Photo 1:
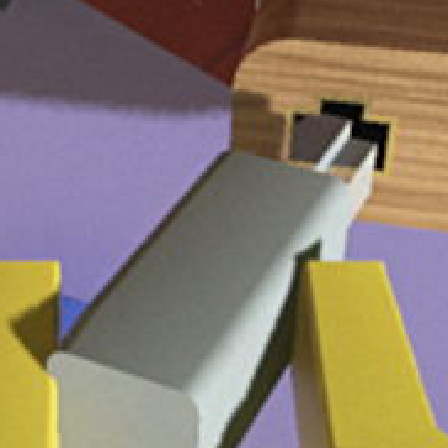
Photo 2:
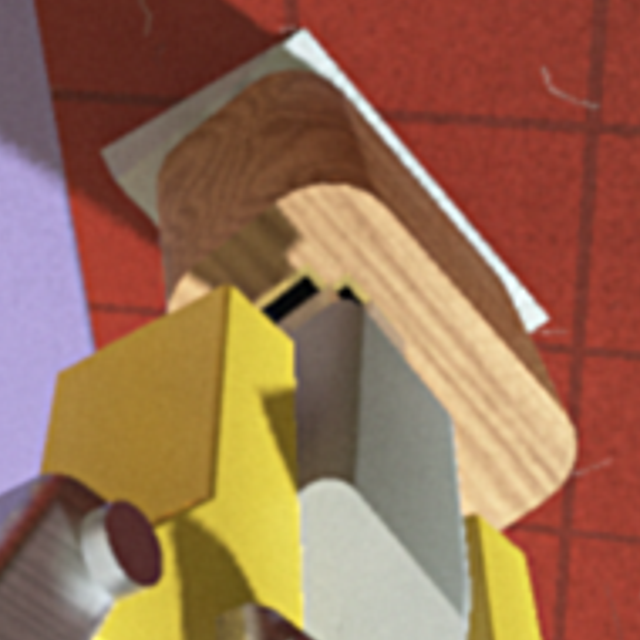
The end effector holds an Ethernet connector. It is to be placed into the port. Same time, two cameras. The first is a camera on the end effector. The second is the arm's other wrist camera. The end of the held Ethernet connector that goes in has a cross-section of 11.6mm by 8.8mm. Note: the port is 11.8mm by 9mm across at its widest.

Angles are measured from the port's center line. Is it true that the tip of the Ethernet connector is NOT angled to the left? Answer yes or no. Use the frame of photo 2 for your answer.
yes

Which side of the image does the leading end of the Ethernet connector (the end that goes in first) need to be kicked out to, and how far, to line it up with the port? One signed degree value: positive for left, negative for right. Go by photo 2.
6°

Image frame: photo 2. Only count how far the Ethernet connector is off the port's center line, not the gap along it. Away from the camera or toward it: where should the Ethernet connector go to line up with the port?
Away from it

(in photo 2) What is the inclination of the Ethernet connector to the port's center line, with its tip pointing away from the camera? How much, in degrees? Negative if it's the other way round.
13
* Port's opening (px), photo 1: [338, 142]
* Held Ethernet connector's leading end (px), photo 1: [325, 156]
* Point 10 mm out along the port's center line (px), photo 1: [331, 184]
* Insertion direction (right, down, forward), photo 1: [0.23, -0.54, 0.81]
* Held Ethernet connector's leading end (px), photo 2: [340, 354]
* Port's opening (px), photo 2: [316, 336]
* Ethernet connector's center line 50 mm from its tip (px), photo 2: [320, 593]
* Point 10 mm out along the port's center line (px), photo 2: [329, 389]
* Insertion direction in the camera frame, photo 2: [-0.06, -0.49, 0.87]
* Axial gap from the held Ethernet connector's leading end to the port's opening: 8.0 mm
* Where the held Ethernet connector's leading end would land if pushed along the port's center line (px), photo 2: [329, 314]
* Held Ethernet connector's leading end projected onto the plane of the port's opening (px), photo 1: [331, 123]
